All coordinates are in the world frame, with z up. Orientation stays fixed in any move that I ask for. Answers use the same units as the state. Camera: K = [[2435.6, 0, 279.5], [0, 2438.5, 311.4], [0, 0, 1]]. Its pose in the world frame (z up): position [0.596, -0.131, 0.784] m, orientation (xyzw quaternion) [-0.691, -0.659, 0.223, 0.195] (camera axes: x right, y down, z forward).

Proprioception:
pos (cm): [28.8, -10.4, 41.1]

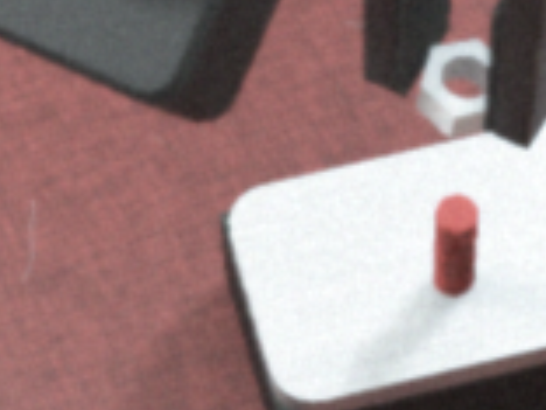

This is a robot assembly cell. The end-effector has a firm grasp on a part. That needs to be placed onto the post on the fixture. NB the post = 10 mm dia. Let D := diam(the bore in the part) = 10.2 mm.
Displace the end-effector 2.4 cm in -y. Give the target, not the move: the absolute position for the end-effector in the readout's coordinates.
[28.8, -12.8, 41.1]
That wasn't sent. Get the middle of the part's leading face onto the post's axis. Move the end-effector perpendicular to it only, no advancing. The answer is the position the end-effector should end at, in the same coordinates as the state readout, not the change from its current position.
[29.0, -10.4, 41.1]
